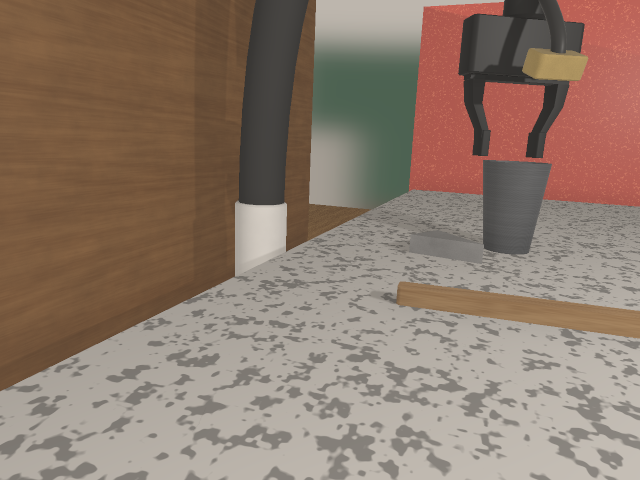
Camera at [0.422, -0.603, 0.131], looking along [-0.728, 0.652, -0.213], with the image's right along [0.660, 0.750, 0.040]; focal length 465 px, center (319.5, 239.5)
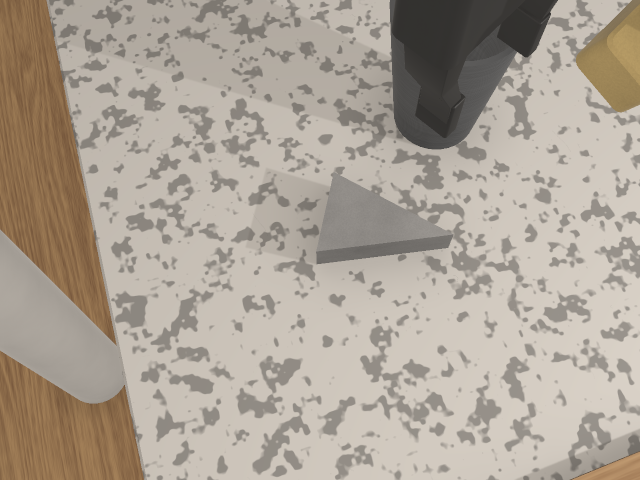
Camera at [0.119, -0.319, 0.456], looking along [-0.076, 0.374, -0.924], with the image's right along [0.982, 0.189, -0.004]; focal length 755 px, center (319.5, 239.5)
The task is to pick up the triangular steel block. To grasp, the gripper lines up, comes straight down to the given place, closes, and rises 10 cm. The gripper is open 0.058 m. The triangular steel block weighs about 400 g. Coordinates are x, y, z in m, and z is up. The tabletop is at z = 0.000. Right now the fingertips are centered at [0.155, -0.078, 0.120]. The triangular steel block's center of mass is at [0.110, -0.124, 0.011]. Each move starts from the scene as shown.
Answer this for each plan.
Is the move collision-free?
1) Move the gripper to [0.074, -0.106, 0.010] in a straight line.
No.
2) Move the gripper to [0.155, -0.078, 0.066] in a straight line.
No.
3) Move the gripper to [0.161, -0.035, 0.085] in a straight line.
No.
